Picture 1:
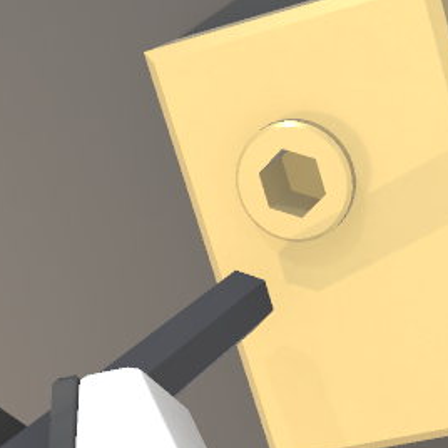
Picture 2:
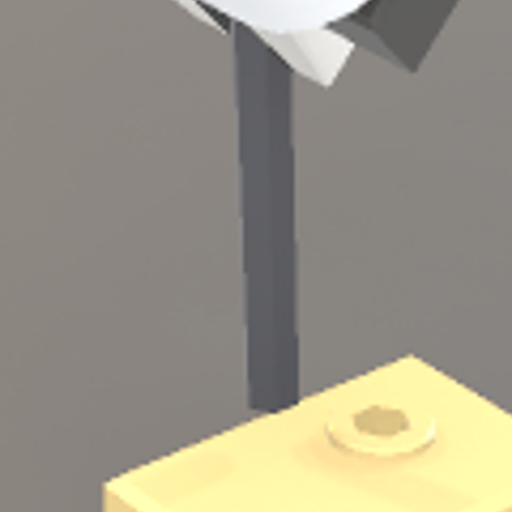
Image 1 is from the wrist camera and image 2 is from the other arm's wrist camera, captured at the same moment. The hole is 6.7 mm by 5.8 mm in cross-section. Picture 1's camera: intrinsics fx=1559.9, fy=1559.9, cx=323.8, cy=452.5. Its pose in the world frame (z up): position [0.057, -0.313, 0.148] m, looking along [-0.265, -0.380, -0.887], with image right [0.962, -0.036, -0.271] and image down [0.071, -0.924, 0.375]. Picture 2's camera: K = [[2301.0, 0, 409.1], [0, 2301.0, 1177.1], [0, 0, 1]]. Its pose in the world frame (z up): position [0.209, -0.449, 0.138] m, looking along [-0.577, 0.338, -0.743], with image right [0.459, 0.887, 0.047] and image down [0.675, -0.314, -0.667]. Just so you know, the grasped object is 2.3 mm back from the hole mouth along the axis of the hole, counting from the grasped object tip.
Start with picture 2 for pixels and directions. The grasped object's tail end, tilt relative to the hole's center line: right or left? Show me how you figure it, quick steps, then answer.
Tip at [272, 402]
30 mm back along its center line: [262, 104]
If it were straight, that would be at [272, 110]
The difference has a component of 10.6 px left
At about 10.61 px/mm, that's 10.6 / 10.61 = 1.0 mm
Its tail end leans asin(1.0 / 30) = 2° that way, so its tip points right
Answer: left

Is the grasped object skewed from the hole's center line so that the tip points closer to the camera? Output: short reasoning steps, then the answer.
Tip at [272, 402]
30 mm back along its center line: [262, 104]
If it were straight, that would be at [272, 110]
The difference has a component of 5.8 px farther from the camera
At about 4.6 px/mm, that's 5.8 / 4.6 = 1.3 mm
Its tail end leans asin(1.3 / 30) = 2° that way, so its tip points closer to the camera
Answer: yes

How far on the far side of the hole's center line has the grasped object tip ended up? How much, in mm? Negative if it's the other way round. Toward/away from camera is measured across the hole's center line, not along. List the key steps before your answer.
Picture 2: tip at [272, 402], hole at [381, 421]
Picture 1: tip at [246, 299], hole at [292, 183]
Let g be the gap along the axis, d the offset away from picture 2's camera, and s the offset to the right in picture 2
s ≈ -11.5 mm
In picture 2 it looks 1.4 mm out along the axis: 0.87 g + 0.5 d + 0.01 s = 1.4
In picture 1 it looks 6.0 mm across the axis (down is positive): -0.89 d - 0.45 s = 6.0
Solving: g = 2.3 mm, d = -0.9 mm
Answer: -0.9

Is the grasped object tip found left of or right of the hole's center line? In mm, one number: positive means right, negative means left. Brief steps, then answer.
Tip at [272, 402], hole at [381, 421]
Gap along the axis ≈ 2.3 mm
Pushed straight in, it lands at [272, 421]
Its miss has a component of 109.2 px left
Scale that way ≈ 9.54 px/mm
Offset = 109.2 / 9.54 = 11.4 mm
Answer: -11.4

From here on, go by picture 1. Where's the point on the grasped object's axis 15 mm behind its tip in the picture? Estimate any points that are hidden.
[182, 350]

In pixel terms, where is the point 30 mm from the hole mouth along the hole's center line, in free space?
[177, 271]

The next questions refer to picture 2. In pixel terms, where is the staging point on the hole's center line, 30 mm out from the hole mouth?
[393, 135]

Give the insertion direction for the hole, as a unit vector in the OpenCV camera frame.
[-0.05, 0.67, 0.74]

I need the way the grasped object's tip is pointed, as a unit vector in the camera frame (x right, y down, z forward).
[-0.01, 0.70, 0.72]

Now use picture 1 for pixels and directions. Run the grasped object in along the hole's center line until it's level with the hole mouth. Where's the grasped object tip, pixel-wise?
[253, 292]

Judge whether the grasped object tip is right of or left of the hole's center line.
left

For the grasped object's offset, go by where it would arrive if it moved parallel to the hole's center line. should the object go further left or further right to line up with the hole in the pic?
further right
